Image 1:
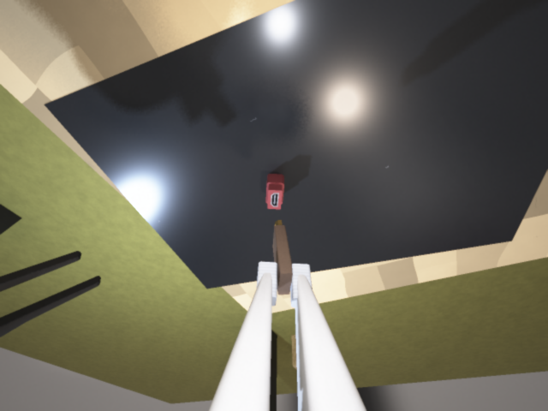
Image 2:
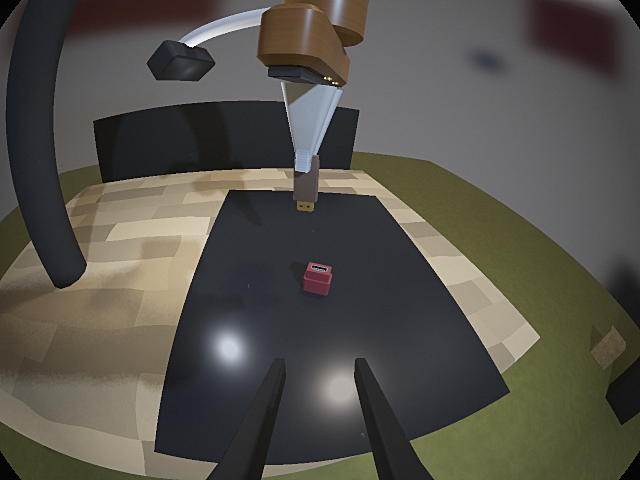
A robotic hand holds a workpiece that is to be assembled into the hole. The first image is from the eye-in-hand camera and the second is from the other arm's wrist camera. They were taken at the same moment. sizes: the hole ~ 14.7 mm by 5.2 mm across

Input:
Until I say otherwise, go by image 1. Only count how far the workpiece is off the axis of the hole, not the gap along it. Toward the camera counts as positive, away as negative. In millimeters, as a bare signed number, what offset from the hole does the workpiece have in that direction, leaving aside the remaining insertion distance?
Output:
20
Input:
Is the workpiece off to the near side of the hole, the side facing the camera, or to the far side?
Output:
near
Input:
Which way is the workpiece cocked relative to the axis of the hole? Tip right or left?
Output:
Left
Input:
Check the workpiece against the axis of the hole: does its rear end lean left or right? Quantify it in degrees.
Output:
Right, 5°
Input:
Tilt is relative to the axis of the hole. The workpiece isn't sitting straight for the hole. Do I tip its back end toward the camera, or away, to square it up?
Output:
Away
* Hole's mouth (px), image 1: [274, 199]
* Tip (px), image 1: [277, 227]
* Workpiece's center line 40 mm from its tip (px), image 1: [283, 273]
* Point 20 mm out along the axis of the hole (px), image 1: [274, 213]
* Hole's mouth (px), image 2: [319, 268]
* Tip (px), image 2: [305, 210]
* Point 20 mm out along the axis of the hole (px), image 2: [321, 252]
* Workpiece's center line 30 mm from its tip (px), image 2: [306, 175]
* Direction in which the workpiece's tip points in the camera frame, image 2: [-0.05, 0.89, 0.46]
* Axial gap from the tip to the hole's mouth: 0.058 m
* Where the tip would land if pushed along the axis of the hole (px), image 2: [300, 262]
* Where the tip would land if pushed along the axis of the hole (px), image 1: [278, 182]
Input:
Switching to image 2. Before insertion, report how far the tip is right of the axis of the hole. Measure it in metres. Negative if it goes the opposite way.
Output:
-0.019
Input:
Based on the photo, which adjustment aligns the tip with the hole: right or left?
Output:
Right
